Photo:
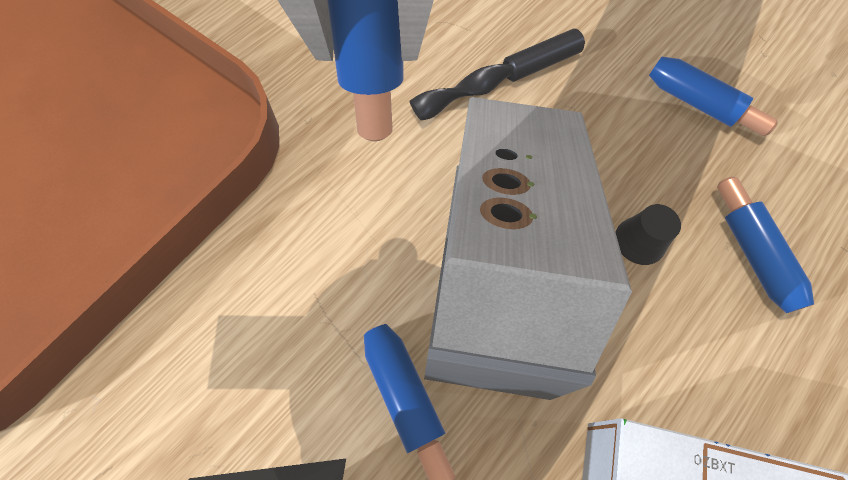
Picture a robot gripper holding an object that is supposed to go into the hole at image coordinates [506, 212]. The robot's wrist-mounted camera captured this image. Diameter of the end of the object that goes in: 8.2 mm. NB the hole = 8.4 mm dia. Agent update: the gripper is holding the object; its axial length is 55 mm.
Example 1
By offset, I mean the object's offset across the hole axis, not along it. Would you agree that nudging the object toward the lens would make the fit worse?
Yes
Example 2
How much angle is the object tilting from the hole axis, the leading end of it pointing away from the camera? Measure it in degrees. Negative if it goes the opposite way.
7
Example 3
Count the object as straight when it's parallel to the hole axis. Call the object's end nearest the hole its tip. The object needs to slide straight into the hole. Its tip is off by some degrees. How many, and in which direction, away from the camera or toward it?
7 degrees, away from the camera.
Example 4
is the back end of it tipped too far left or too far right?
left
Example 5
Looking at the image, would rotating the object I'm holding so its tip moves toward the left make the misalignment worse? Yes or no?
No
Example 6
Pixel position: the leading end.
(375, 134)
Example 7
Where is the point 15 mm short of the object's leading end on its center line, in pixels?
(370, 73)
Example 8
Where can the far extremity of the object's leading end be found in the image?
(377, 127)
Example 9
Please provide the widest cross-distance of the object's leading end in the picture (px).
24 px
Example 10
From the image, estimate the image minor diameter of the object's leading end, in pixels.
14 px
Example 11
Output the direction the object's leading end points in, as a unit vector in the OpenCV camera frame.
[0.00, 0.71, 0.71]
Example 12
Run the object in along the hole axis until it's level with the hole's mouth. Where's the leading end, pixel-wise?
(372, 206)
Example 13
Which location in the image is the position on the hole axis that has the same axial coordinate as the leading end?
(523, 143)
